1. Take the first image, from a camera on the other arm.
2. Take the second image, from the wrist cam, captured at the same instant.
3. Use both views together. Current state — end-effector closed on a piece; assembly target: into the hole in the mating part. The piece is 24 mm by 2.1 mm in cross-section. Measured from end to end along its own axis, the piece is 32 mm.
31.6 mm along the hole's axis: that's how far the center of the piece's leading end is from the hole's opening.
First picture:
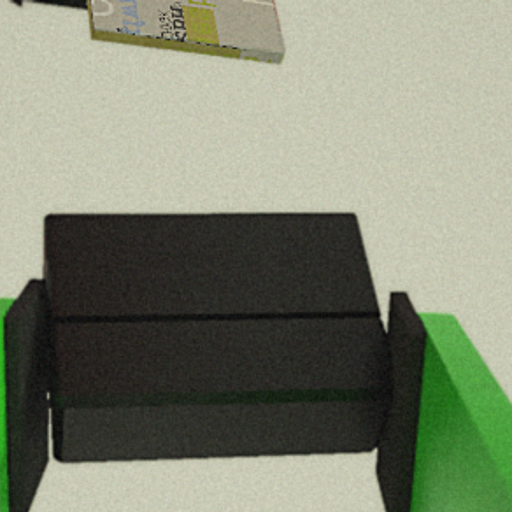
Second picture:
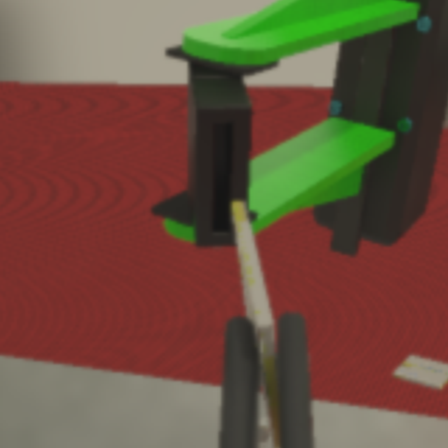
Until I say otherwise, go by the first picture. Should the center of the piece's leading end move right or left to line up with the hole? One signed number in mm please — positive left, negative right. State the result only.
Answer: 2.6
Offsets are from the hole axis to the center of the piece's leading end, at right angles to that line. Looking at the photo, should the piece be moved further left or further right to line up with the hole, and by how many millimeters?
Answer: Further left, 2.6 mm
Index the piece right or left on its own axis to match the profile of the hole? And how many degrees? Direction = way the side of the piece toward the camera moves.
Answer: 7.9° left
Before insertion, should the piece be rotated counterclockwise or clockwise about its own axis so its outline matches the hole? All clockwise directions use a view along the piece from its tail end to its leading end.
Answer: clockwise
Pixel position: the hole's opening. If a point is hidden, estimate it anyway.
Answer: (198, 246)
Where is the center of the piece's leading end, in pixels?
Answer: (190, 47)
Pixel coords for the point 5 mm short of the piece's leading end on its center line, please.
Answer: (185, 20)
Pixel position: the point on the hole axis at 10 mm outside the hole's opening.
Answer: (188, 179)
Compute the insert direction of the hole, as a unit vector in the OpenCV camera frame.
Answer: [0.11, 0.82, -0.55]
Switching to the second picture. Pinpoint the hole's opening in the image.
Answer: (223, 180)
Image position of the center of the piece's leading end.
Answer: (245, 259)
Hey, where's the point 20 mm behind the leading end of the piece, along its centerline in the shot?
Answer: (261, 335)
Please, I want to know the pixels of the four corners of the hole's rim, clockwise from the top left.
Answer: (215, 124), (233, 124), (230, 232), (213, 233)
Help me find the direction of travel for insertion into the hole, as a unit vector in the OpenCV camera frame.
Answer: [-0.20, -0.50, 0.84]
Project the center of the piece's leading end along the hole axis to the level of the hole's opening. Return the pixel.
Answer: (226, 169)
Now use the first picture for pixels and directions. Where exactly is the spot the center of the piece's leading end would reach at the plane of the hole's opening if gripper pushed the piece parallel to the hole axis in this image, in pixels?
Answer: (221, 242)
